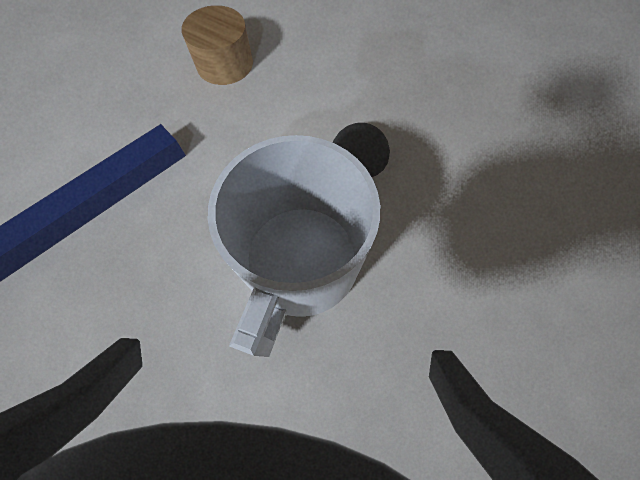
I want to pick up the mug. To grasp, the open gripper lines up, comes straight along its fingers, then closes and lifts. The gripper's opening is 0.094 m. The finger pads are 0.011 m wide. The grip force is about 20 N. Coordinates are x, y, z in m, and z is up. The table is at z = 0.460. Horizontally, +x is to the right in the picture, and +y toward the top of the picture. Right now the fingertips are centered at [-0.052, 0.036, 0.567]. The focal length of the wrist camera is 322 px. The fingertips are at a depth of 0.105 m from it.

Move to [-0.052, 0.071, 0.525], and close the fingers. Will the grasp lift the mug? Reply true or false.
true

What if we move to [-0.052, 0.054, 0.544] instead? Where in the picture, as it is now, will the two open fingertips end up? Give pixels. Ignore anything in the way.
[178, 308] and [406, 317]

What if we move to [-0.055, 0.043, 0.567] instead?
[138, 330] and [420, 341]

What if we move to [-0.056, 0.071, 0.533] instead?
[186, 275] and [388, 283]

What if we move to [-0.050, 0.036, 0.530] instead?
[190, 355] and [407, 364]
